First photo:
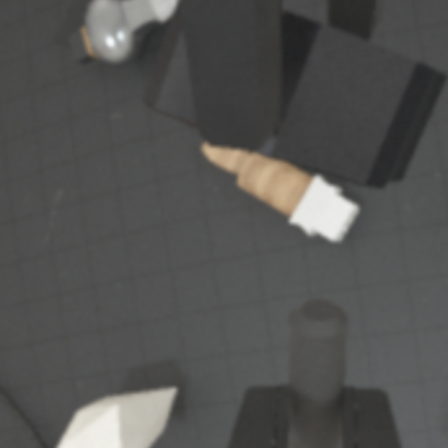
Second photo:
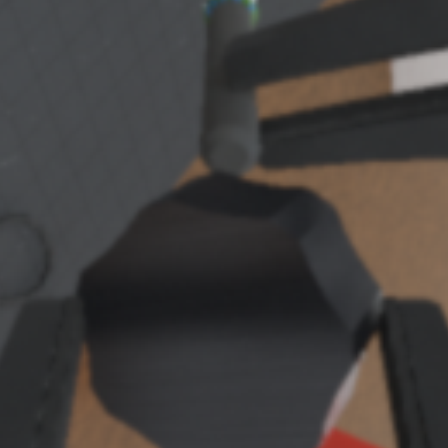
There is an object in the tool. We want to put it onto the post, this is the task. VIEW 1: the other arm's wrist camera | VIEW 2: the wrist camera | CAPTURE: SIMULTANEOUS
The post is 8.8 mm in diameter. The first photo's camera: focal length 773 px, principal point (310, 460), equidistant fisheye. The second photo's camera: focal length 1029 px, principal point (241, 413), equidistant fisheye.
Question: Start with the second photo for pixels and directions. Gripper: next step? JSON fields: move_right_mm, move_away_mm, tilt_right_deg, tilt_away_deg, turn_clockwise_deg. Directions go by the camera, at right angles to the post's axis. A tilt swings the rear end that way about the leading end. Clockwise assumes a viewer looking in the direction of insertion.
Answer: {"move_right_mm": -2.7, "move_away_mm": -5.8, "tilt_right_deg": 20, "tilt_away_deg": 16, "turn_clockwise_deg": 0}
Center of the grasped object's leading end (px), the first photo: (272, 135)
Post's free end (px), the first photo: (318, 309)
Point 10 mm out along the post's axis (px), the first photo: (320, 252)
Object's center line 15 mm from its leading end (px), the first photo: (315, 24)
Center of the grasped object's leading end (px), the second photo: (251, 301)
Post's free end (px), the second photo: (229, 157)
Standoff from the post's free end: 28.0 mm
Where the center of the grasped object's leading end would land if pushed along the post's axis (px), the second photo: (248, 191)
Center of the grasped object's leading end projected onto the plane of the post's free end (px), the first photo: (275, 313)
